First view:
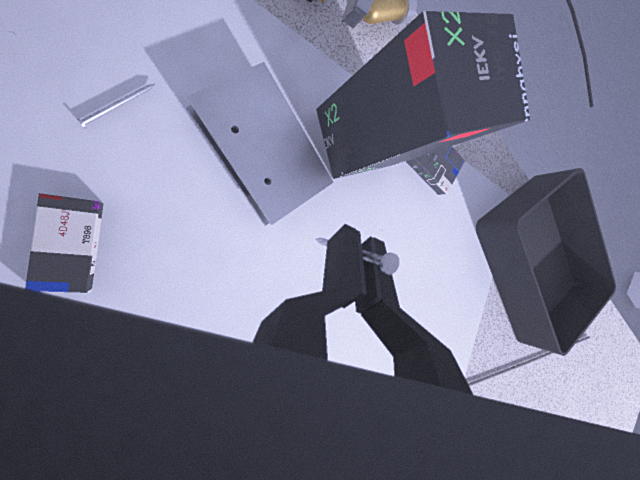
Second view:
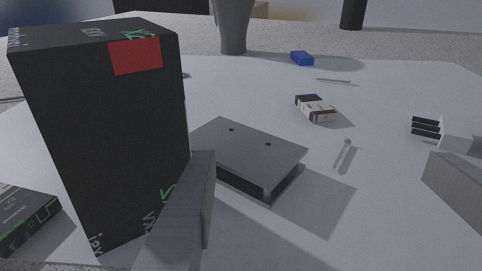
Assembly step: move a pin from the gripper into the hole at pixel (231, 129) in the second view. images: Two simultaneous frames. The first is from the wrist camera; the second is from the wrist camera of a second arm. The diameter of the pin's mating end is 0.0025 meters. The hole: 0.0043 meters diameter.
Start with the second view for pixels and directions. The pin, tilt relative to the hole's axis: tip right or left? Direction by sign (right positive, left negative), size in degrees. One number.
+6
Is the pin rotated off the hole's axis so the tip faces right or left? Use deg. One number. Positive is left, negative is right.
-6
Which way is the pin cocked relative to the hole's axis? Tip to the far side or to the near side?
Near side
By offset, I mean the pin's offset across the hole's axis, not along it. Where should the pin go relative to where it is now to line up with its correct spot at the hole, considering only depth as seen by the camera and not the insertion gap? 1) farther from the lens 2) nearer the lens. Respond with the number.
2
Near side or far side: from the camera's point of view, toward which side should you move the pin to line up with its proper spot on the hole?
Near side
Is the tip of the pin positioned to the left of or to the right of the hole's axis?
Left
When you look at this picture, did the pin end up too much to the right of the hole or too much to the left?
left
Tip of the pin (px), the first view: (315, 239)
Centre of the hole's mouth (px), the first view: (267, 181)
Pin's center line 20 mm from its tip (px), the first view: (346, 249)
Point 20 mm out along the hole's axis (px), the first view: (278, 174)
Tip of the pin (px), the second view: (217, 27)
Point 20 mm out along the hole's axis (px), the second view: (231, 104)
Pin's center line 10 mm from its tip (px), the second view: (214, 11)
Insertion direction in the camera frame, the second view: [0.00, 0.85, 0.53]
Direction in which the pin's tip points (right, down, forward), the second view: [0.11, 0.90, 0.42]
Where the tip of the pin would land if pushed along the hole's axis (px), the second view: (220, 111)
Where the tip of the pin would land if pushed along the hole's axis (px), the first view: (267, 238)
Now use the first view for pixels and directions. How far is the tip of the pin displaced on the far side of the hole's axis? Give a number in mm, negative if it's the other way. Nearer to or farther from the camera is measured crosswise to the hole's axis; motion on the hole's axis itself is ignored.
-10.4
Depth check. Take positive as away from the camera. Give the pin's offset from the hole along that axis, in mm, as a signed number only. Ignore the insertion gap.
-10.4
